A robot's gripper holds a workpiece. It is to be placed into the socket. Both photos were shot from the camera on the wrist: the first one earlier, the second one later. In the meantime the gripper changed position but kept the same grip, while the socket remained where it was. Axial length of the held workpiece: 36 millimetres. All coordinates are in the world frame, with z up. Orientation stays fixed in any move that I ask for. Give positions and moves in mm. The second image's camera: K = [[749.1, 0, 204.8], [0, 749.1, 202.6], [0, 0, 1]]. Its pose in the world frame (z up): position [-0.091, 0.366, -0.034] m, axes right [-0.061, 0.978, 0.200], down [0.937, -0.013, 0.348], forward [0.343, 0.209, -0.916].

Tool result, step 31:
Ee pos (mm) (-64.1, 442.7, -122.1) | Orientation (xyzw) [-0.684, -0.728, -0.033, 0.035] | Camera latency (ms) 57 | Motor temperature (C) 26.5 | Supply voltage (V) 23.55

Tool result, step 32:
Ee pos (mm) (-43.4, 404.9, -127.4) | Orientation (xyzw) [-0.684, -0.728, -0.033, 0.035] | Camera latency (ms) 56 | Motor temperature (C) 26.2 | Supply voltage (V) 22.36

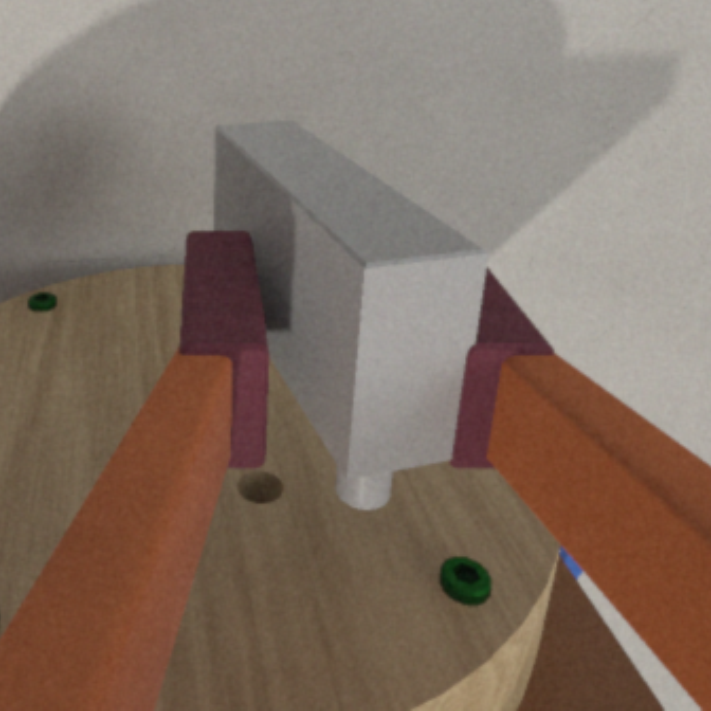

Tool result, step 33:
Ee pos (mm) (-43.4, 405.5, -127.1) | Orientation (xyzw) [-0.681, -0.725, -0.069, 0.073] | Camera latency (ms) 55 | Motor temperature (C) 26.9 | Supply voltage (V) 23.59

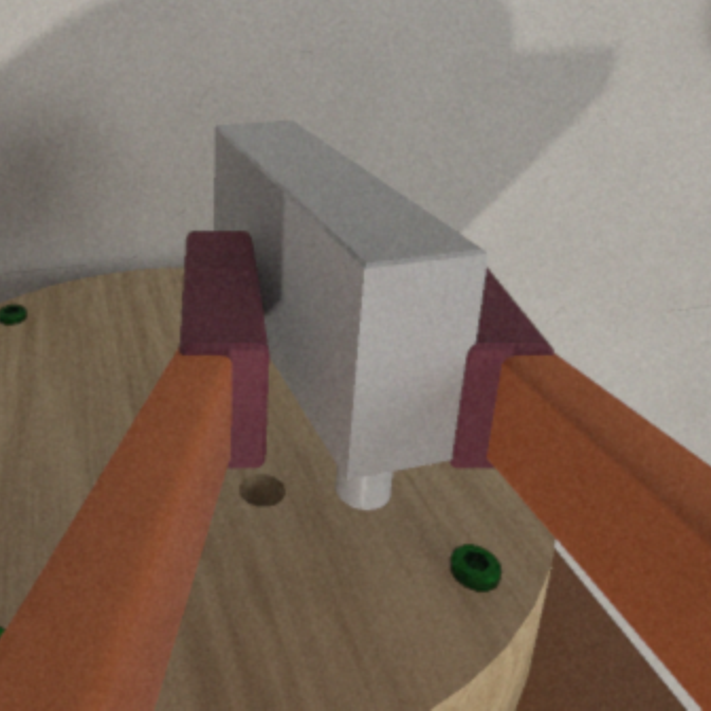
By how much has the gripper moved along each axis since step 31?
(20.7, -37.2, -5.0)

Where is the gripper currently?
(-43.4, 405.5, -127.1)
